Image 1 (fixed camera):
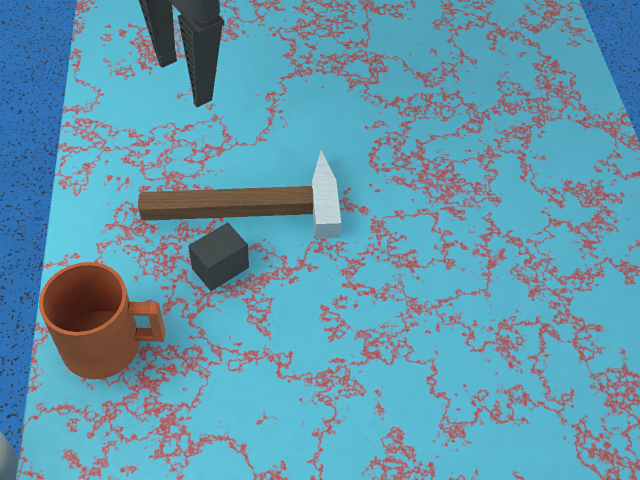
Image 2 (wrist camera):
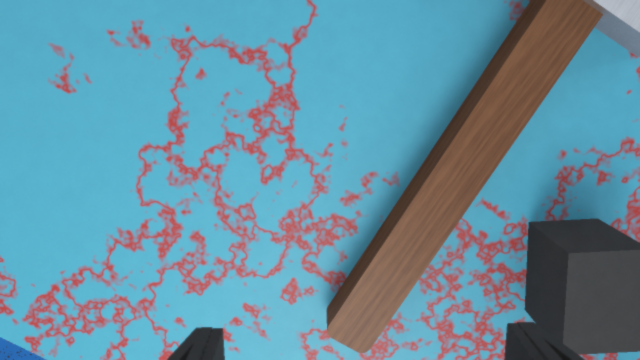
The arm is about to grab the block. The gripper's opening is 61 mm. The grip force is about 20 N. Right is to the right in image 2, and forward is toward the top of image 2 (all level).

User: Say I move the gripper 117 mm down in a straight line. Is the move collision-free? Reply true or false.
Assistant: true
